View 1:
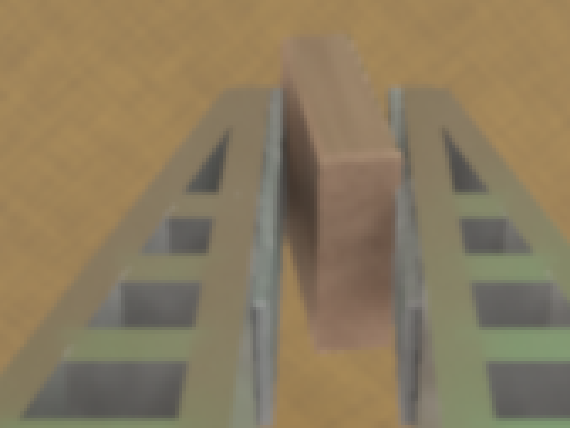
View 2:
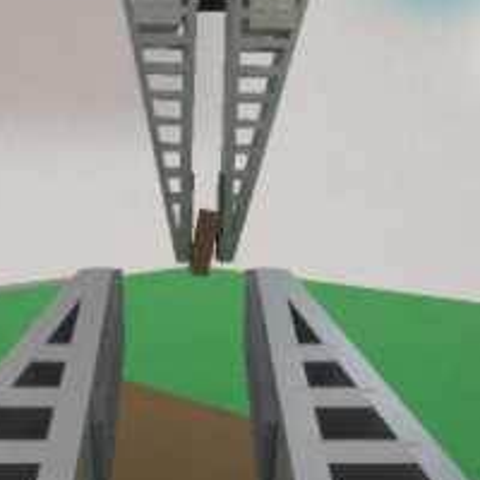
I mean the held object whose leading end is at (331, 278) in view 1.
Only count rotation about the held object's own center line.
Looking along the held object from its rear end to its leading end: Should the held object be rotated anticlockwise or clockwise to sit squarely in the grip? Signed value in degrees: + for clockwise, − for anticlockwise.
10

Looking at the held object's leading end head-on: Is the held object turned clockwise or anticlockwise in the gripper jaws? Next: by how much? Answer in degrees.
clockwise, 10°

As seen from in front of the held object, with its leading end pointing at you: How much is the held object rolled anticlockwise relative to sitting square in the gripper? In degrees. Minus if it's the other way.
-10

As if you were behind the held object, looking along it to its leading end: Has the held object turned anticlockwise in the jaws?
yes
